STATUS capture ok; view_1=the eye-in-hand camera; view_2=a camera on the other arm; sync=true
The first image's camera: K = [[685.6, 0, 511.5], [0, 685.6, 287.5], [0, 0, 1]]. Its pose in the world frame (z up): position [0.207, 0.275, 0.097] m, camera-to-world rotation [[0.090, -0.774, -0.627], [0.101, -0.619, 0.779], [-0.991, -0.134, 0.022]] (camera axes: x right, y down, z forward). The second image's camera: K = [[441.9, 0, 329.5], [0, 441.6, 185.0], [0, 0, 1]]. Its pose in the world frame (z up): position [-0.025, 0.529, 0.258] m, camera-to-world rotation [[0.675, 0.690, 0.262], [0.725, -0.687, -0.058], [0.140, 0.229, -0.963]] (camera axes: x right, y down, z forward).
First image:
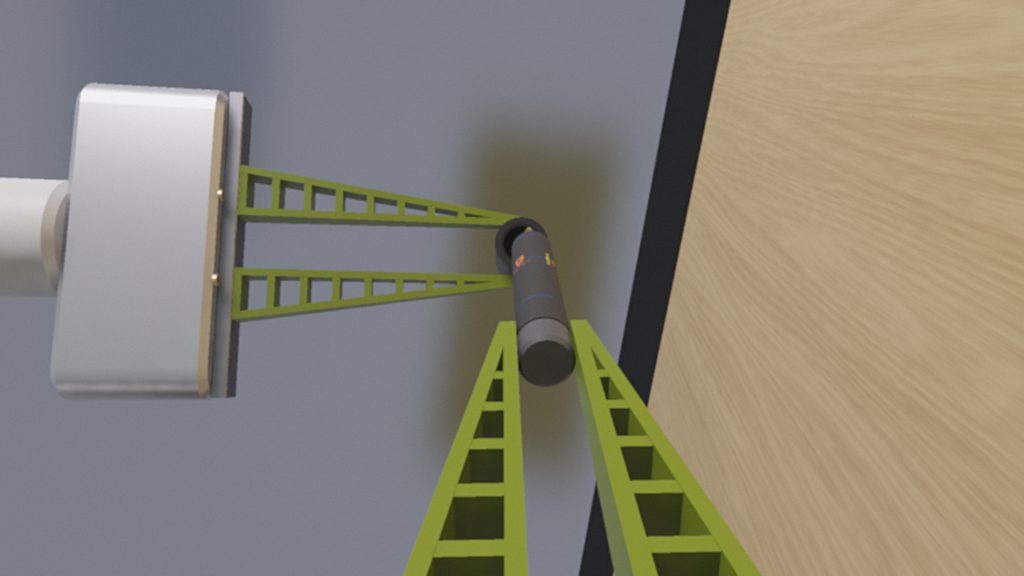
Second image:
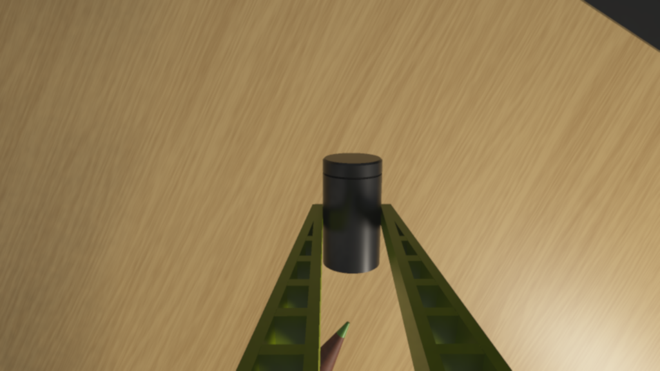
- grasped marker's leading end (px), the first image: (528, 229)
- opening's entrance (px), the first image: (521, 243)
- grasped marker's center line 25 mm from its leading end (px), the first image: (531, 250)
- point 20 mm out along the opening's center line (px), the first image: (523, 232)
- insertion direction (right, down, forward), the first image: [-0.01, 0.14, 0.99]
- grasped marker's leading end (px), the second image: (348, 322)
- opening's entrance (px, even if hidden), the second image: (351, 261)
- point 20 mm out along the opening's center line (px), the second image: (350, 307)
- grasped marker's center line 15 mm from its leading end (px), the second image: (330, 350)
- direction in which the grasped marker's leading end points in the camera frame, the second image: [0.49, -0.84, -0.22]
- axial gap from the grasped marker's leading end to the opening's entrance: 27.6 mm
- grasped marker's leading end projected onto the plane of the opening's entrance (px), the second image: (349, 259)
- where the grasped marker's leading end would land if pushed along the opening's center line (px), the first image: (526, 244)
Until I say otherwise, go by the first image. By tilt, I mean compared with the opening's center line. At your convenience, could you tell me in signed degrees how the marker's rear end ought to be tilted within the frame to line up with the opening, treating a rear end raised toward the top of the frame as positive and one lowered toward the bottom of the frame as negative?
+29.5°
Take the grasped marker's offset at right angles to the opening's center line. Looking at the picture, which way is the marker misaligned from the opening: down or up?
Down
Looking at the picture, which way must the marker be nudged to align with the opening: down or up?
Up
